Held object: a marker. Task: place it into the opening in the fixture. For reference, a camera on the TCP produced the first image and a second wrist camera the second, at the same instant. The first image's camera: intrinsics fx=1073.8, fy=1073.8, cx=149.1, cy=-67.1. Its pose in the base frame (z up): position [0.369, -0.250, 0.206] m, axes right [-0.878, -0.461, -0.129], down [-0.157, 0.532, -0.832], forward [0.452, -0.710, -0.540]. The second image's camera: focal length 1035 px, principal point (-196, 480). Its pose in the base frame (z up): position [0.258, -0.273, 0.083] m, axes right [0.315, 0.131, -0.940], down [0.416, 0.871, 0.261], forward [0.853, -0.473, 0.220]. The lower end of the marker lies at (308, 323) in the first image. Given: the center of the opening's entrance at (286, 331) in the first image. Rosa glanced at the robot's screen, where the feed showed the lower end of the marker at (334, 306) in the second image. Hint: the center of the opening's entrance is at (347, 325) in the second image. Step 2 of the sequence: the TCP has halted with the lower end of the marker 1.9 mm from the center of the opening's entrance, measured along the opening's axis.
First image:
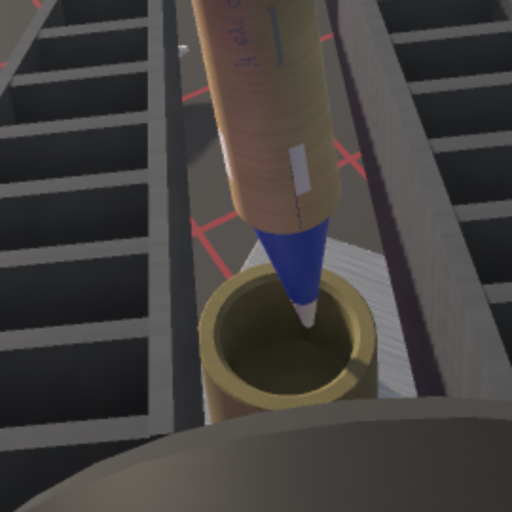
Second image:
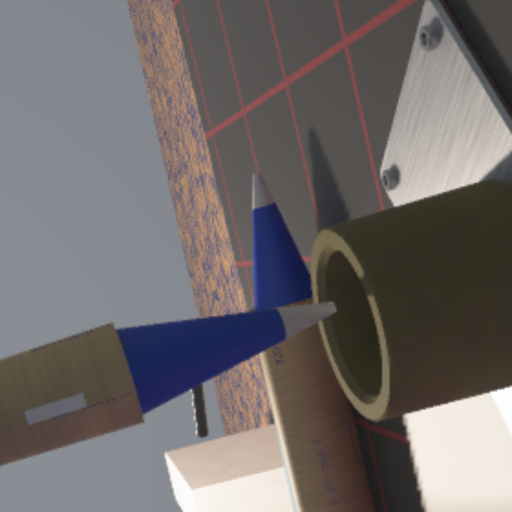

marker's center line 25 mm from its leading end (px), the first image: (293, 232)
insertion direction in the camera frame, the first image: [0.13, 0.83, 0.54]
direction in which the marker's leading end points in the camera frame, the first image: [0.19, 0.84, 0.51]
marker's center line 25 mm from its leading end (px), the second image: (184, 354)
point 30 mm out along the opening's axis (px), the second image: (169, 375)
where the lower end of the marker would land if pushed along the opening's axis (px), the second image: (346, 303)
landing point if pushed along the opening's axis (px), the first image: (309, 329)
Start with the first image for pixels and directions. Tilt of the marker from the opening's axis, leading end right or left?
right
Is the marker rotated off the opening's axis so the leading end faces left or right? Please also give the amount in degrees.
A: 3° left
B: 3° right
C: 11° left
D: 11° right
B
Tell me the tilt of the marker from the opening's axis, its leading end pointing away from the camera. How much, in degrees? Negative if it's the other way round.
-1
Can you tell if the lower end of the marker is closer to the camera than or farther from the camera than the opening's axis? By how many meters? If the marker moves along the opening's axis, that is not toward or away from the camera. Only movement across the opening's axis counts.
0.0002 m farther
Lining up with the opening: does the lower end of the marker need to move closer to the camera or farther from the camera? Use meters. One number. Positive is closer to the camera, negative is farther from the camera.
+0.0002
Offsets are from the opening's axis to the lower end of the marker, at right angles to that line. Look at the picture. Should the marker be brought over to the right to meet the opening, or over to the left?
left
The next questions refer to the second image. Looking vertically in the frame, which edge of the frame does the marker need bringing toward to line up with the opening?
The bottom edge
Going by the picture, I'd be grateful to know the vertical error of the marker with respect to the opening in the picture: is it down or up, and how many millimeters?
Up, 3.7 mm
